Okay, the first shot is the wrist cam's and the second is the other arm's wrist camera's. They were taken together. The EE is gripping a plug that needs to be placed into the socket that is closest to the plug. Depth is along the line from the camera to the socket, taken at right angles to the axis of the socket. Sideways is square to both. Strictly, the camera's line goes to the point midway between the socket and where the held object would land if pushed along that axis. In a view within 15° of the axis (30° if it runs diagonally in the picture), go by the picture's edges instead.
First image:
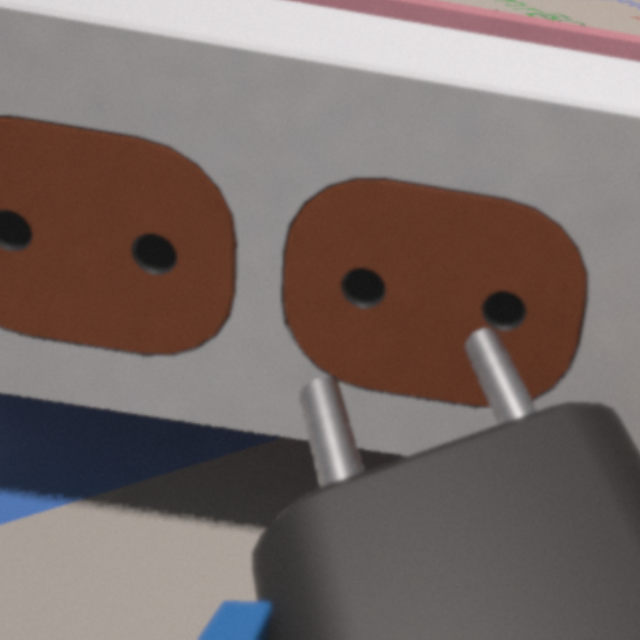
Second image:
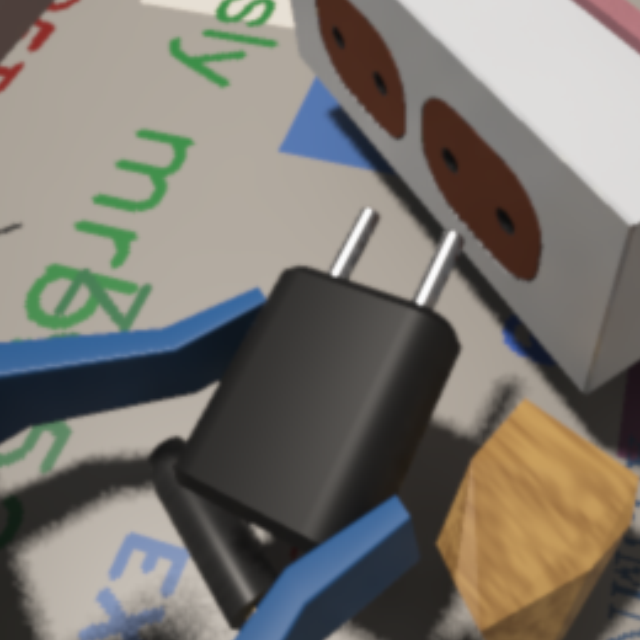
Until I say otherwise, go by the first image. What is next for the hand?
Swing the plug's back end 33° to the left and 3° nearer to the camera, pivoting on its tip. Twist it 9° clockwise, as seen from its back end. Then slide it straight in.
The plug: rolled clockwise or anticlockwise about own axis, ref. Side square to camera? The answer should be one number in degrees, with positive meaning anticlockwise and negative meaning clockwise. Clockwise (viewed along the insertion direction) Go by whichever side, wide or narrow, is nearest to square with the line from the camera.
-9
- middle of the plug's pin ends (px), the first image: (403, 362)
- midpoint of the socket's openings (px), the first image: (433, 299)
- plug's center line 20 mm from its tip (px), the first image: (456, 507)
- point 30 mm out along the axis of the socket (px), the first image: (364, 447)
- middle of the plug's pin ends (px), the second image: (412, 223)
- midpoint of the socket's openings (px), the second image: (476, 189)
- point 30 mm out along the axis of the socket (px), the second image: (347, 259)
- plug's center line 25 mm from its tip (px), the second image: (354, 337)
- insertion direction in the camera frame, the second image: [0.84, -0.43, 0.33]
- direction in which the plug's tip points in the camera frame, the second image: [0.43, -0.81, 0.41]
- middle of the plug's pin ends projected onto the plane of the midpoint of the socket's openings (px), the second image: (476, 189)
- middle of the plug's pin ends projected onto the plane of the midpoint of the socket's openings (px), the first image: (433, 298)
